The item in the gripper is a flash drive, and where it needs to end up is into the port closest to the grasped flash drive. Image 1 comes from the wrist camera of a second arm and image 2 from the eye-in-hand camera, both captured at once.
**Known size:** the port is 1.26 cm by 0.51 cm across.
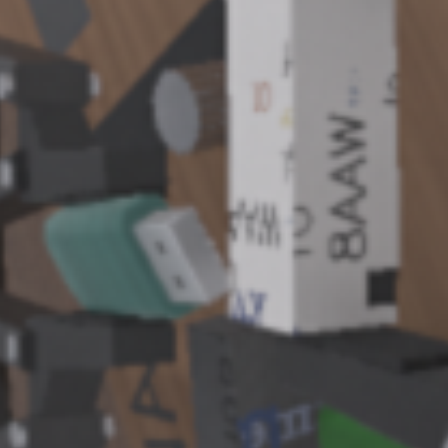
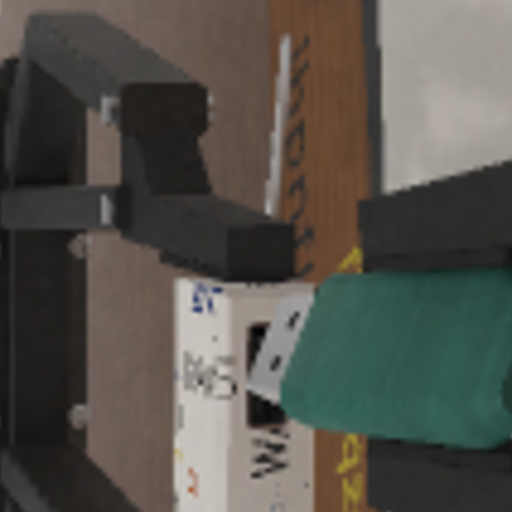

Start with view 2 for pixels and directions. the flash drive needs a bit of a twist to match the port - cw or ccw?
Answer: ccw

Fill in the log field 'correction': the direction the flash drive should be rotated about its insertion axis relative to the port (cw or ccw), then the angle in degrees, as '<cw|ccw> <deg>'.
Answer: ccw 27

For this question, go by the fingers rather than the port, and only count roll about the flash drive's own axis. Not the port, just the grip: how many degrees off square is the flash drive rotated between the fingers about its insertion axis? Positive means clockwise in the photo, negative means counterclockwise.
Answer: 27°

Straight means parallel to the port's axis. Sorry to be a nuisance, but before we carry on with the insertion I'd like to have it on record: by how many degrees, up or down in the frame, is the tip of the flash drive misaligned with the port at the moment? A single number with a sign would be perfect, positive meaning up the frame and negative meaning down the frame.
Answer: -7°

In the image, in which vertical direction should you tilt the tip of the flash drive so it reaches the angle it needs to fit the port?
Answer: Up

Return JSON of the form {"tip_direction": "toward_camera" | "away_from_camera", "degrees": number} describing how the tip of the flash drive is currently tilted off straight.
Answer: {"tip_direction": "toward_camera", "degrees": 2}

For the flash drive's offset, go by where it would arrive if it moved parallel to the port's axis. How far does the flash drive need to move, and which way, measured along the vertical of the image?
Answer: 3.4 mm toward the bottom

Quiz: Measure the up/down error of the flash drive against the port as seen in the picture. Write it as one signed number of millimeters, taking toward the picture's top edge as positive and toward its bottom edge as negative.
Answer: +3.4 mm

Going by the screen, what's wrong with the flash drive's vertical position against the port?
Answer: It's high

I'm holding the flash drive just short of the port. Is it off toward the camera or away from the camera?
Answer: It's off toward the camera.

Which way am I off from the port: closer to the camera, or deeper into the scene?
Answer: Closer to the camera.
